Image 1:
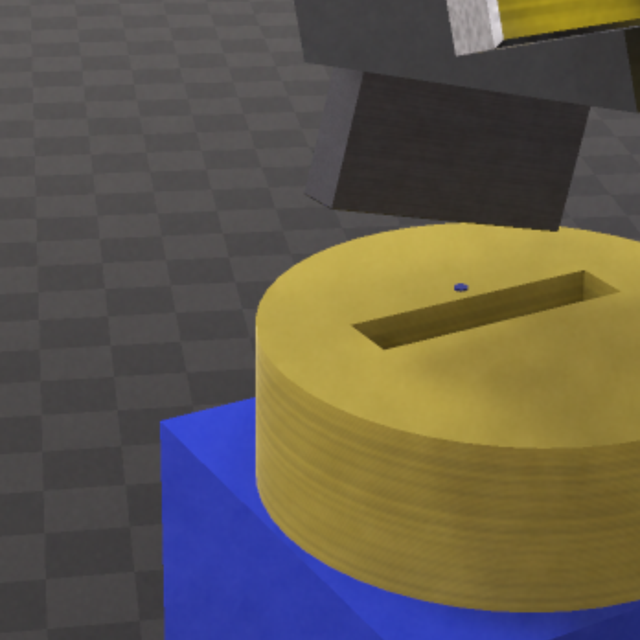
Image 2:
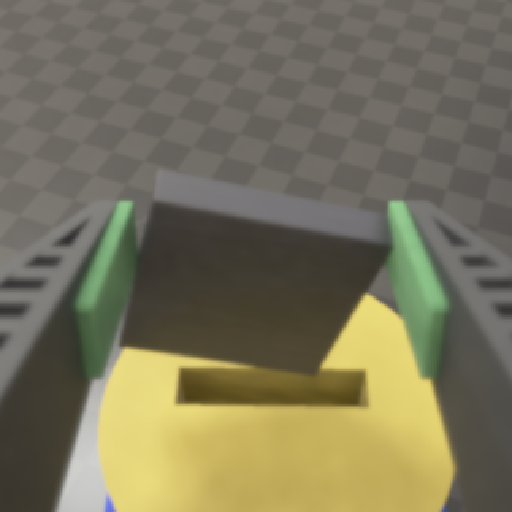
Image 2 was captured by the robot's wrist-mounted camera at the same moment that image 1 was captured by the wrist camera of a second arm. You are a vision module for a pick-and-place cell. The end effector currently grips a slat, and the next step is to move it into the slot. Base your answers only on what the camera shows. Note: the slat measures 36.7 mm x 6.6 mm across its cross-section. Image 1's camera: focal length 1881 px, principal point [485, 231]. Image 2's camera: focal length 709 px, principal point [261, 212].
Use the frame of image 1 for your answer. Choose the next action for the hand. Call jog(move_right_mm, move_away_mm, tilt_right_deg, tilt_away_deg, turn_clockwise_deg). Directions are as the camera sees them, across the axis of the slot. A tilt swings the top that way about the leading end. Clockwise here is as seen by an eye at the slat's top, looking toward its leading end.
jog(7.7, 6.1, -11, -11, 1)
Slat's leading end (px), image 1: [435, 214]
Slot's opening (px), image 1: [489, 307]
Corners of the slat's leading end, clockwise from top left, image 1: [303, 194], [528, 218], [558, 232], [331, 209]
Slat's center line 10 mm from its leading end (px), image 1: [453, 140]
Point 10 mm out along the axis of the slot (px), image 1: [493, 240]
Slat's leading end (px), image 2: [220, 347]
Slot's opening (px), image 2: [272, 386]
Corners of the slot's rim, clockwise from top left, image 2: [178, 366], [366, 369], [369, 407], [174, 405]
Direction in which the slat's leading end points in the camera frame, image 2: [-0.27, 0.68, 0.68]
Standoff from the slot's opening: 16 mm
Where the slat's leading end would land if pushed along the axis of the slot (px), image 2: [223, 389]
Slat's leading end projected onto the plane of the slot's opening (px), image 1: [431, 324]
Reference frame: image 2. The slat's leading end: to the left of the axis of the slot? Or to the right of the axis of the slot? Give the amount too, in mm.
10 mm left
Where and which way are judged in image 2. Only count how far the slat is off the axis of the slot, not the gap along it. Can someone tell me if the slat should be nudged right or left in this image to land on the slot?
It should be nudged right.
